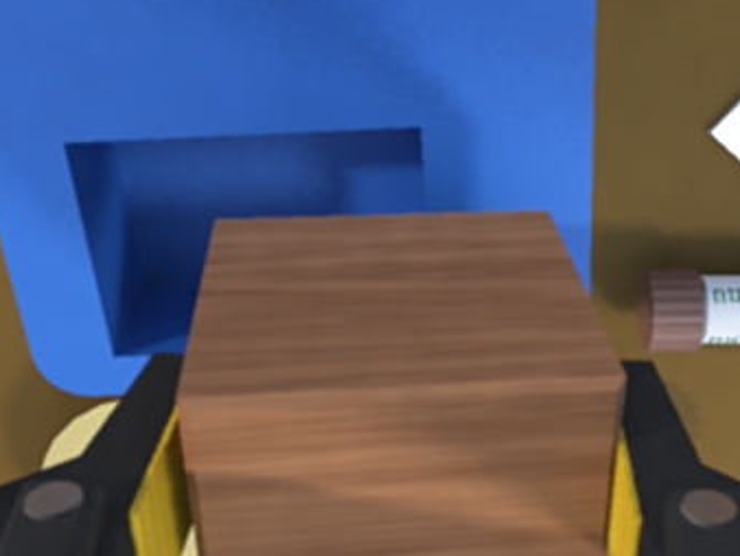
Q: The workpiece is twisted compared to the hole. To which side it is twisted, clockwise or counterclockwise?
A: Clockwise
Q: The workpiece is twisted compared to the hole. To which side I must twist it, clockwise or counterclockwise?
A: Counterclockwise
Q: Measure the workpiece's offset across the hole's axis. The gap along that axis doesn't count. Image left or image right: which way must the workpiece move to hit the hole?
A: Image left
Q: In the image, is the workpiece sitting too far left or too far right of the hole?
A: Right
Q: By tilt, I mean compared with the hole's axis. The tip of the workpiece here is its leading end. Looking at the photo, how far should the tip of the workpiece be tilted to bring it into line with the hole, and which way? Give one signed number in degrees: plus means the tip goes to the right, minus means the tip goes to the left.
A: 4.3°
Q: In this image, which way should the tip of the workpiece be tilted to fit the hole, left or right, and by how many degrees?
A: Right, 4.3 degrees
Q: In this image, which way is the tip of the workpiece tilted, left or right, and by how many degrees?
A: Left, 4.3 degrees
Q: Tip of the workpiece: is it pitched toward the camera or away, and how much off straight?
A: Away, 1.5°
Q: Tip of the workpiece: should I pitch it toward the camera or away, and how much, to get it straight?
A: Toward, 1.5°
